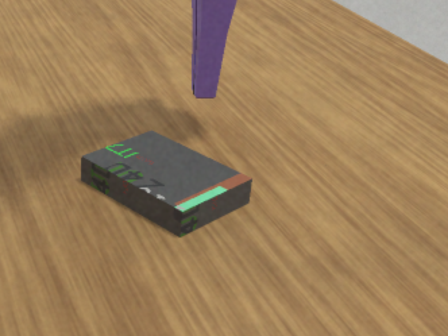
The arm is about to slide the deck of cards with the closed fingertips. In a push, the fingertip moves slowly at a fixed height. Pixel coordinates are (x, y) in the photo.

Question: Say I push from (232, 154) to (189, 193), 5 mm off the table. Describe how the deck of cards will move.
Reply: It slides, and turns clockwise by about 35° (seen from above).
